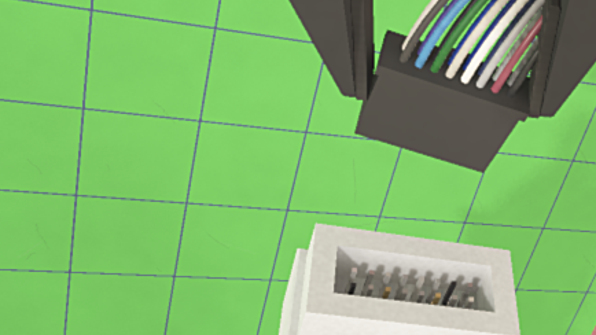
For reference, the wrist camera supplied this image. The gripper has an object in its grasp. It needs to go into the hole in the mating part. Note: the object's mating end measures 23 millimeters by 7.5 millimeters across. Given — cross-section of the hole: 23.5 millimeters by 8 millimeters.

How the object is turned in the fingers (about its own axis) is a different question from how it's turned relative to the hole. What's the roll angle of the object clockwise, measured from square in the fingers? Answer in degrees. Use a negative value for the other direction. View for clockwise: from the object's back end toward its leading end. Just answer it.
+1.2
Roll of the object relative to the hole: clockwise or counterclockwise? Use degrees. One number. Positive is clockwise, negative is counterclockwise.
+6.8
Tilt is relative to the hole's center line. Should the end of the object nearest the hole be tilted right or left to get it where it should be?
right
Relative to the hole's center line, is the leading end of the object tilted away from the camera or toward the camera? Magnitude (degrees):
away, 6.9°
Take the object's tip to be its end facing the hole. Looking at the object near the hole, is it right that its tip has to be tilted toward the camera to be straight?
Yes
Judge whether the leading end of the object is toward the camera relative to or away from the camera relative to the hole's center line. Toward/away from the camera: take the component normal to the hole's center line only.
away
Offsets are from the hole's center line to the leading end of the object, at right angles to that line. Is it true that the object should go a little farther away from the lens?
No
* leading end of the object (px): (422, 137)
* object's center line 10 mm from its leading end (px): (441, 102)
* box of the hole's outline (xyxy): [333, 245, 495, 312]
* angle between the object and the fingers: 16.6°
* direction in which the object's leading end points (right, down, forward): [-0.35, 0.63, 0.69]
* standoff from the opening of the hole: 1.4 mm
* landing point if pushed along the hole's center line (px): (420, 143)
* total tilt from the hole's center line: 8.7°
